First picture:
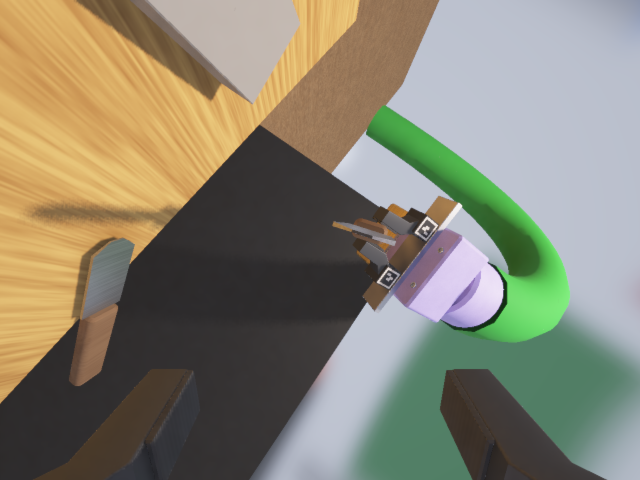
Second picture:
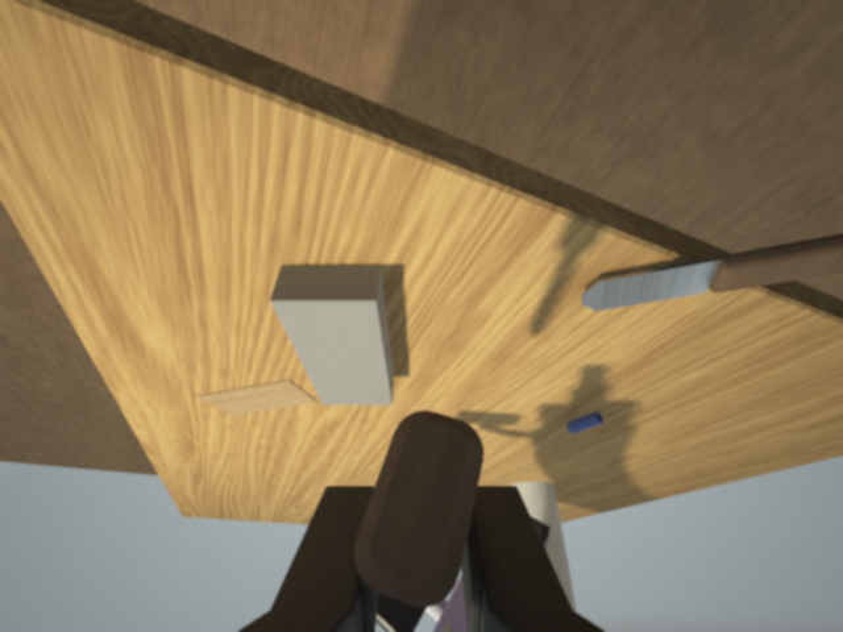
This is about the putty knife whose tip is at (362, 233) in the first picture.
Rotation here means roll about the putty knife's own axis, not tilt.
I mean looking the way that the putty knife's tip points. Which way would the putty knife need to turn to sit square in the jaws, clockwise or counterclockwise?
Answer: counterclockwise
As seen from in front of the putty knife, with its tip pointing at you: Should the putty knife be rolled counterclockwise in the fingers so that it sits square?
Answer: no
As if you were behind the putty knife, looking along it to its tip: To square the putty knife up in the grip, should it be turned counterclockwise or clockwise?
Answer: counterclockwise
